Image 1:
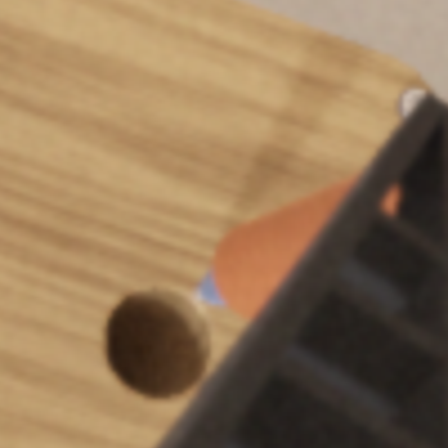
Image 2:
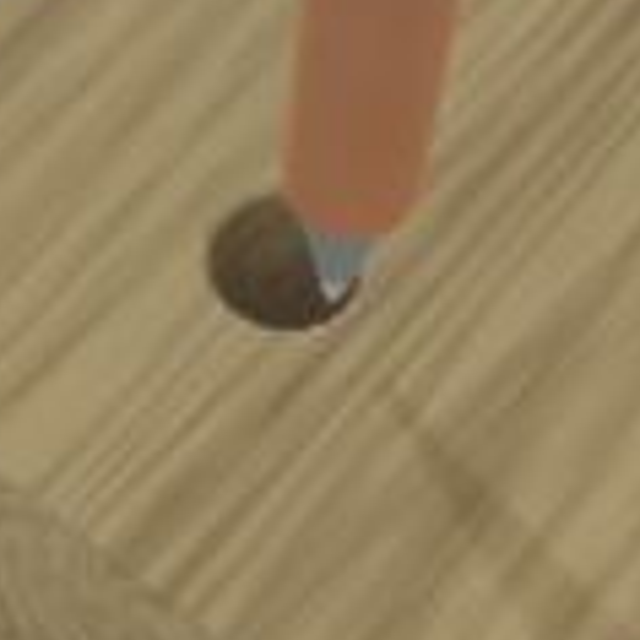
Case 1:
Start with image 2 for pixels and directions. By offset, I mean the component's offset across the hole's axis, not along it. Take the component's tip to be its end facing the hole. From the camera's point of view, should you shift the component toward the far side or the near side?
The far side
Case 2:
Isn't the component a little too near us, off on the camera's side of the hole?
Yes
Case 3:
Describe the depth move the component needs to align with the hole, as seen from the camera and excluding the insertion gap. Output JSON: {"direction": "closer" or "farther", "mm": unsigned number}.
{"direction": "farther", "mm": 4.8}
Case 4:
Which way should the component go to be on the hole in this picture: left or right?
left
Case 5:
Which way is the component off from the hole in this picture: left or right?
right
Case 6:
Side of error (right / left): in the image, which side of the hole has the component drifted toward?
Right
